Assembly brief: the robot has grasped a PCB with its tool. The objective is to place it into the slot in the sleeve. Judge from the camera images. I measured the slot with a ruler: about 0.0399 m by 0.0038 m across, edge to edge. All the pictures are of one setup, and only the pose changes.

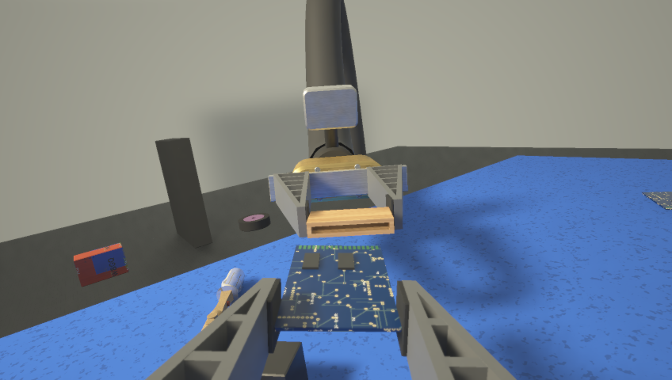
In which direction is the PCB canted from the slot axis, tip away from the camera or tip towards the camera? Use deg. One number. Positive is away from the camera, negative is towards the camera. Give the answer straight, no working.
-4.3
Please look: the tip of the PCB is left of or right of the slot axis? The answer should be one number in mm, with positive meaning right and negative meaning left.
-6
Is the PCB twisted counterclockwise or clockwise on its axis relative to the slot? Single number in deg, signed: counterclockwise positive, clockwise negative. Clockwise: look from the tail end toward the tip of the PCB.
-4.2
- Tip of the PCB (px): [338, 247]
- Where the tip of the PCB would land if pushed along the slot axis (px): [339, 231]

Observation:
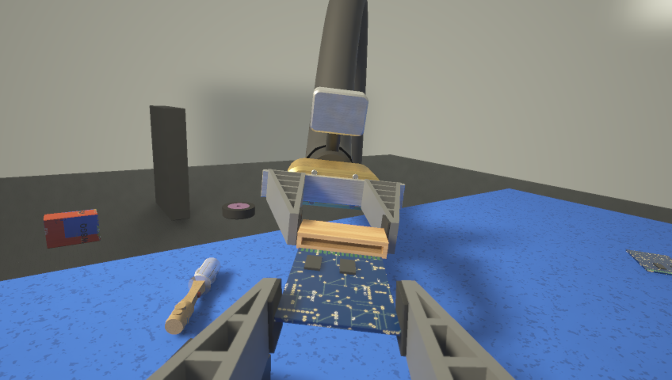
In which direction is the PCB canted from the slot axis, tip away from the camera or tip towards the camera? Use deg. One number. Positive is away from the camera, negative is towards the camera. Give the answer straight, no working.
0.0
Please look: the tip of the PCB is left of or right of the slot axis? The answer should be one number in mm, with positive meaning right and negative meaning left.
-1
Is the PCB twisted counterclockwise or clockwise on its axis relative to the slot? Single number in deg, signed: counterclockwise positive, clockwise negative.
0.0
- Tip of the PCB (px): [340, 253]
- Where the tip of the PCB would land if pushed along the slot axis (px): [340, 244]

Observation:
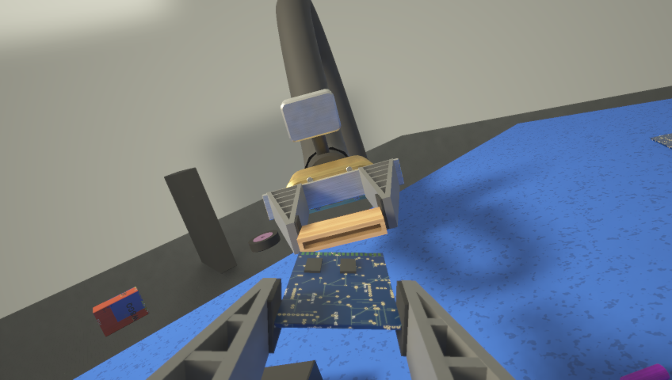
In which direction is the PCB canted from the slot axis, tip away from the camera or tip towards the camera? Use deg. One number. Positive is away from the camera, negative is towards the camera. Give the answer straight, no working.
0.0
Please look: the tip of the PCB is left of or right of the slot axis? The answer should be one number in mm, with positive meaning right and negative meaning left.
0
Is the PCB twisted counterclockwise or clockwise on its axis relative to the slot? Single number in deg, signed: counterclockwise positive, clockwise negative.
-15.2
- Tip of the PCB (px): [340, 253]
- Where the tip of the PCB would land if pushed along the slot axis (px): [341, 241]

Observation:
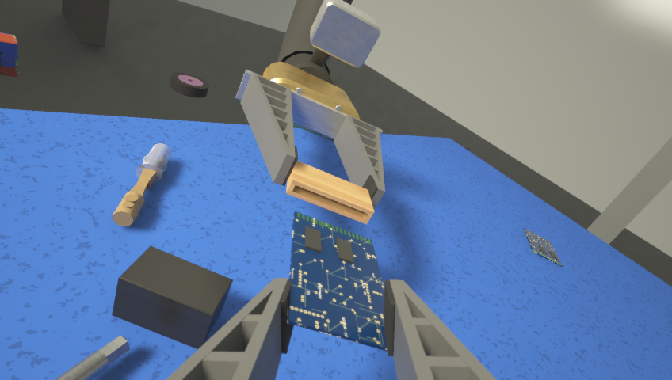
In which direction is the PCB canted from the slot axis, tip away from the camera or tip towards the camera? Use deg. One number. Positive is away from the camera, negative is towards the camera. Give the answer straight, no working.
0.3
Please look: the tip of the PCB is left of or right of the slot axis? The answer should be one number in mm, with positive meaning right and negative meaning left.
0
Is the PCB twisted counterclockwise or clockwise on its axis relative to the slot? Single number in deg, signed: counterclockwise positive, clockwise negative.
0.0
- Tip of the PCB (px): [333, 226]
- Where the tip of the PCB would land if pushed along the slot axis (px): [330, 202]

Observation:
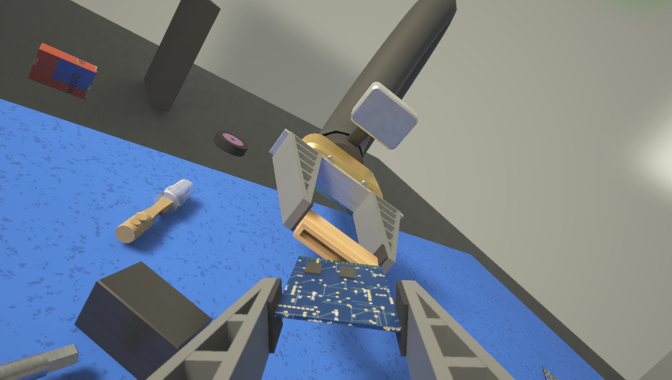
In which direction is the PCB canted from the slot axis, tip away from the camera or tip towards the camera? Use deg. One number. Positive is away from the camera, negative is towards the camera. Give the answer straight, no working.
7.8
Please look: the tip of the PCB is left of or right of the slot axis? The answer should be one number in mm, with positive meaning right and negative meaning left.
2
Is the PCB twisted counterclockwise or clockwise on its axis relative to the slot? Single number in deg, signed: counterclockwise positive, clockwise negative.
30.3
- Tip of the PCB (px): [339, 262]
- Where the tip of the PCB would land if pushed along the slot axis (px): [340, 259]

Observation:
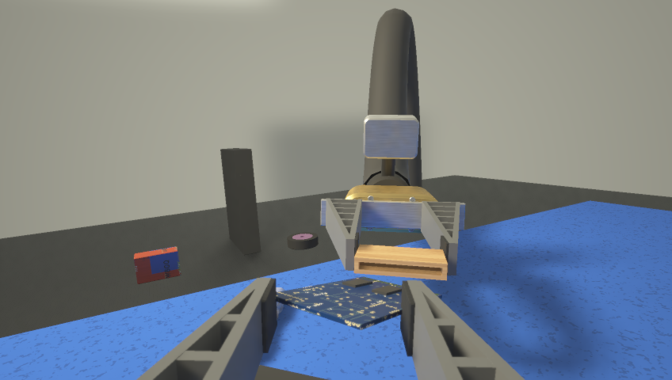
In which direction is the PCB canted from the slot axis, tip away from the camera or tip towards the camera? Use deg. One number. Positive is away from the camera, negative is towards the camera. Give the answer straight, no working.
11.9
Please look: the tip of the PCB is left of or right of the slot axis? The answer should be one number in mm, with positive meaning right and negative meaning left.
0
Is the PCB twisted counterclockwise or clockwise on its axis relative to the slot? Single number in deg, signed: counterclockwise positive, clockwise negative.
0.0
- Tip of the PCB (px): [399, 286]
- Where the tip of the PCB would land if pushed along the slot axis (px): [400, 270]

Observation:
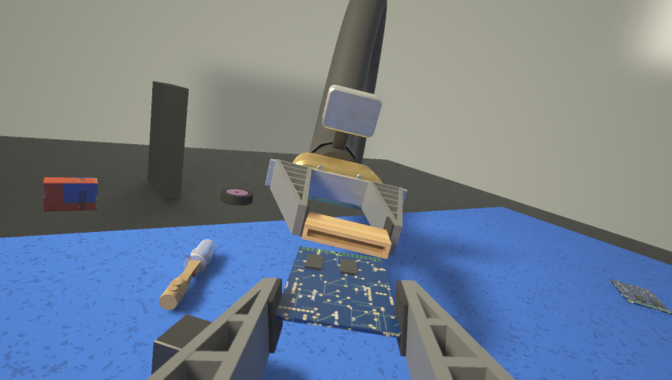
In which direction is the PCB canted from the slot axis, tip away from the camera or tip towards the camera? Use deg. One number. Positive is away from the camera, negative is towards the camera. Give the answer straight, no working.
0.0
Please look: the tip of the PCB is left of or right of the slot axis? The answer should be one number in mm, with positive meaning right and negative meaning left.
-2
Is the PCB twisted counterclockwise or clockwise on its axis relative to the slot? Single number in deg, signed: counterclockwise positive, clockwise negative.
5.1
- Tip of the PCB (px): [340, 253]
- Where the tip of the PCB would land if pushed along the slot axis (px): [341, 240]

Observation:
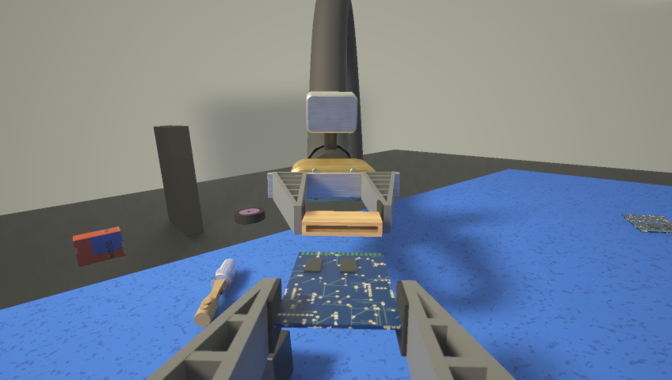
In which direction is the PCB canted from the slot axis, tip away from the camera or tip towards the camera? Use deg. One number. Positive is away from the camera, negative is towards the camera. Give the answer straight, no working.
0.0
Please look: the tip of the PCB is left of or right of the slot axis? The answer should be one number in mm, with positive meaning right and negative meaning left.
0
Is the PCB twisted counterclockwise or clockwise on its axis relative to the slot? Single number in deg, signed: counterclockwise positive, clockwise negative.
0.0
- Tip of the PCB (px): [340, 253]
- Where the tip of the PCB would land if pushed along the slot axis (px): [342, 229]
